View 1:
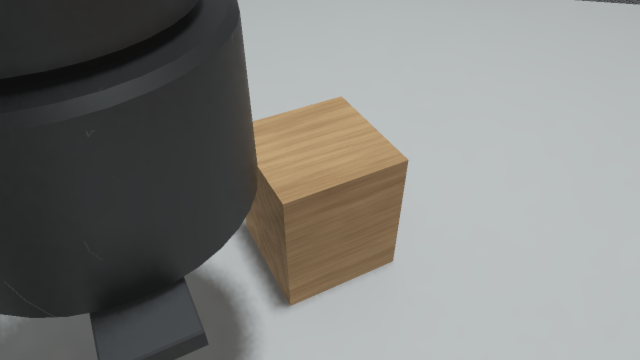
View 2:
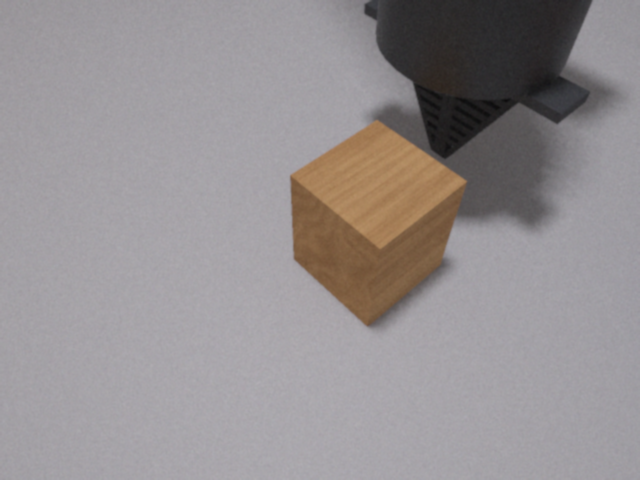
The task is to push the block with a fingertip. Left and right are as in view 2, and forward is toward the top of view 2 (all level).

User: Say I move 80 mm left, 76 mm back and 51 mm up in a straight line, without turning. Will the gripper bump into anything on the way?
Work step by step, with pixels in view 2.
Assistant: Path of the gripper's tip: (441, 152) to (281, 190)
Height above the table: 13 mm to 65 mm
After 49 mm, a finger hits the block at (437, 133).
Answer: Yes.
